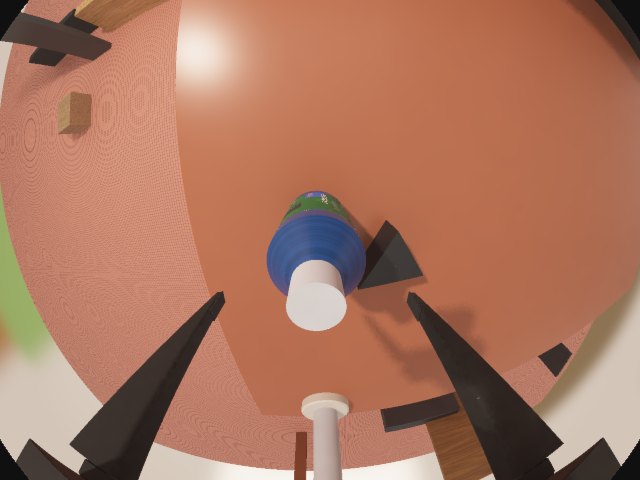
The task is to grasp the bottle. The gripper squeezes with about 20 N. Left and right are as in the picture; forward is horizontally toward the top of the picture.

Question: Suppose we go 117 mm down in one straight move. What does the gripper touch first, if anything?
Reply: The bottle
